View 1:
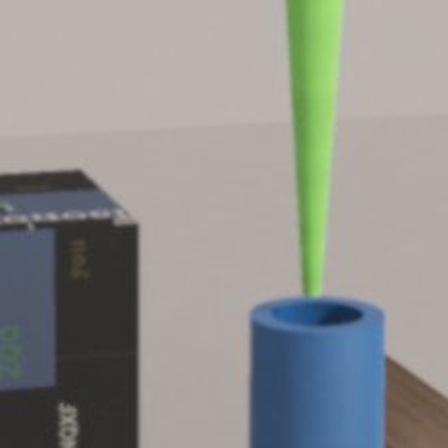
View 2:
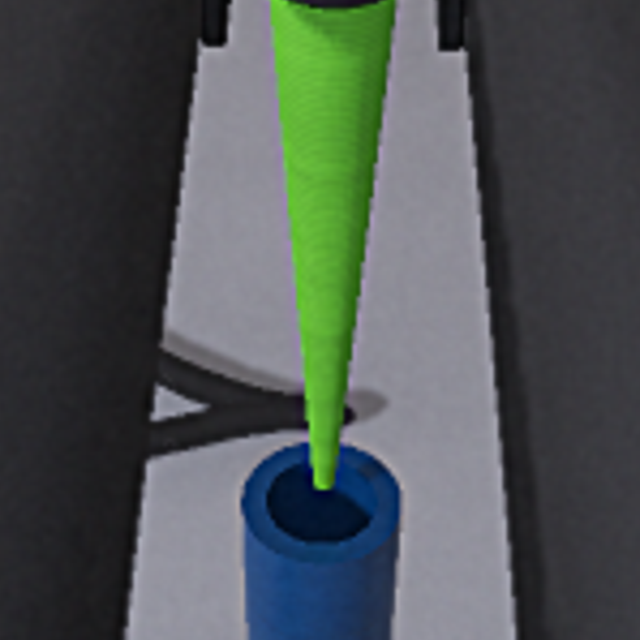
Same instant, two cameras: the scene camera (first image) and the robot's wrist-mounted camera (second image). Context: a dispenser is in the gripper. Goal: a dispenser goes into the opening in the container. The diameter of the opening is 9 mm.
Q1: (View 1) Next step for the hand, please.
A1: Move the dispenser 0.6 mm right. Then slide it straight in.
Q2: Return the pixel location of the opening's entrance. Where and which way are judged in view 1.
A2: (317, 313)
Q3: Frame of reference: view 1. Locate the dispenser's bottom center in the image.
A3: (311, 294)
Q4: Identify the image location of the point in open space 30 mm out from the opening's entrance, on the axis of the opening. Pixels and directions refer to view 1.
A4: (320, 5)
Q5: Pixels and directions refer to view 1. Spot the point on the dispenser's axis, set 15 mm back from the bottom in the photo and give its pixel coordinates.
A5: (312, 140)
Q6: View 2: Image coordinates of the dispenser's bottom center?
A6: (324, 481)
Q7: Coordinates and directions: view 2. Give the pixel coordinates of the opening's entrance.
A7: (321, 501)
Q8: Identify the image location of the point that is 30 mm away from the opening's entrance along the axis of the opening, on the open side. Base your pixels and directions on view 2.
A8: (326, 240)
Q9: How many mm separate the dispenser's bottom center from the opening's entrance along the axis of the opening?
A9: 2.0 mm
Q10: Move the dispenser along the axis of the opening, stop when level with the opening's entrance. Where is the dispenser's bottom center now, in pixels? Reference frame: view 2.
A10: (324, 495)
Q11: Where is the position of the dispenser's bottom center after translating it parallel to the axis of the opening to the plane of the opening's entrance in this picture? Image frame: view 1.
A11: (311, 314)
